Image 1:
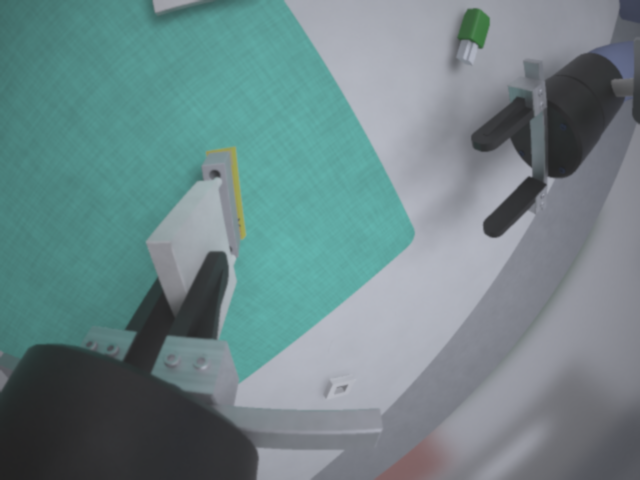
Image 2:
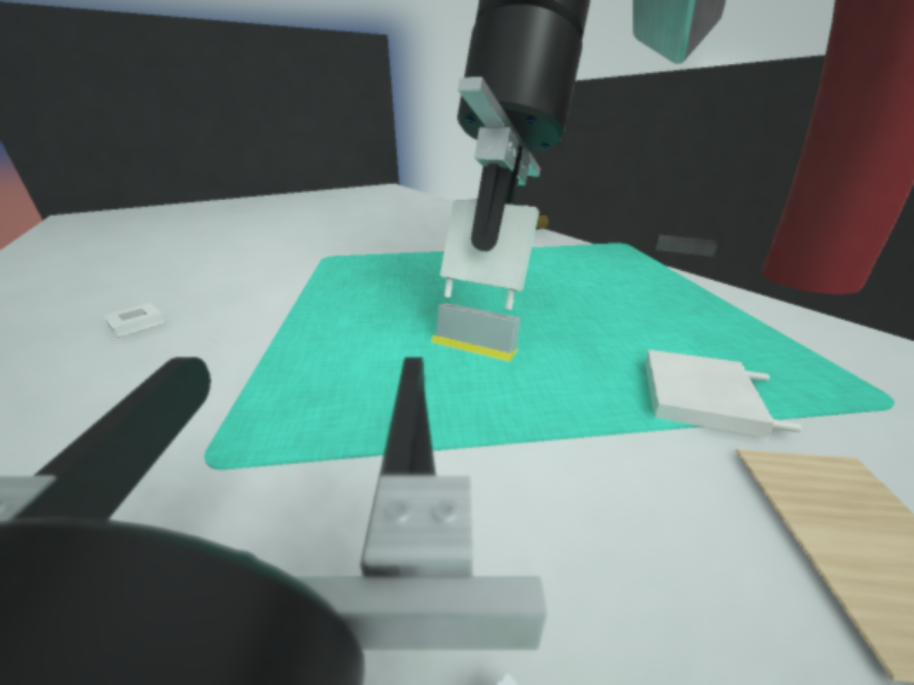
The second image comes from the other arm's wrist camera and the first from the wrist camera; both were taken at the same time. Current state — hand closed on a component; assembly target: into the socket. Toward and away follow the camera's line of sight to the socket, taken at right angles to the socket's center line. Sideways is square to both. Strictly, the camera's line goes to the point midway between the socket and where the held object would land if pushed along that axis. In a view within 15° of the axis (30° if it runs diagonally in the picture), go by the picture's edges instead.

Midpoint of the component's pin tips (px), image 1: (225, 221)
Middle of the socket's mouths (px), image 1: (220, 215)
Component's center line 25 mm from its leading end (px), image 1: (210, 250)
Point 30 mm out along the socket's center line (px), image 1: (212, 248)
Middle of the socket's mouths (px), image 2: (478, 311)
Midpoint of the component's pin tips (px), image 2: (476, 303)
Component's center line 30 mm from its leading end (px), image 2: (485, 255)
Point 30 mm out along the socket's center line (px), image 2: (484, 263)
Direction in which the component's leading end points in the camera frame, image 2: [-0.18, 0.97, 0.14]
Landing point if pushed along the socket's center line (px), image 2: (475, 311)
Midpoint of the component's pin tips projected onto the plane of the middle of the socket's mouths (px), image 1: (226, 216)

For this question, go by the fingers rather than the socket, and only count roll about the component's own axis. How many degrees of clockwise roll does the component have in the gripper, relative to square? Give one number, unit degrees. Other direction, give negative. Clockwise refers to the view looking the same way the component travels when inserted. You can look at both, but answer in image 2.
-1

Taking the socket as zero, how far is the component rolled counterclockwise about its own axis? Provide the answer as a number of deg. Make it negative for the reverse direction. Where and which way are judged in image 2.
1

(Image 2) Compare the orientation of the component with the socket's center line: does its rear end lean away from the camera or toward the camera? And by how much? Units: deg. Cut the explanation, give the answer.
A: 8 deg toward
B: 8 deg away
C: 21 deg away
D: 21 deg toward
B

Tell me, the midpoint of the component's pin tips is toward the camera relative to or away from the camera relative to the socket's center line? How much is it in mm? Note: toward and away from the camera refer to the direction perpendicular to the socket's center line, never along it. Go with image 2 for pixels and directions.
Toward, 2 mm

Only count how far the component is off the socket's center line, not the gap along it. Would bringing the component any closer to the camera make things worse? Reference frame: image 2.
Yes

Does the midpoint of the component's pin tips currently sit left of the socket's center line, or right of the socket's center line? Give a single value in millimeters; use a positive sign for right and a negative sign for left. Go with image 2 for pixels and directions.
-2

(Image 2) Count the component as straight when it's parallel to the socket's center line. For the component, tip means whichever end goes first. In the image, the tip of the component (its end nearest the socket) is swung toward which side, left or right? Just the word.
left

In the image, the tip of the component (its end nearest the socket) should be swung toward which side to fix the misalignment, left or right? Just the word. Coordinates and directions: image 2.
right
